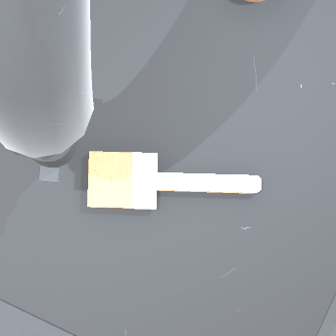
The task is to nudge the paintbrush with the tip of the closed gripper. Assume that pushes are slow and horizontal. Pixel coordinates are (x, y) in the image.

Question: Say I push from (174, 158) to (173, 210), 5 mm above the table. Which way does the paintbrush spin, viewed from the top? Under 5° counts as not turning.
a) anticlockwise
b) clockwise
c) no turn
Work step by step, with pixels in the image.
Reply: In the image, it goes mostly down.
The center of mass is at (153, 181).
The push's line passes right of the center of mass.
Pushing down, right of the center of mass, turns it clockwise.
Answer: b
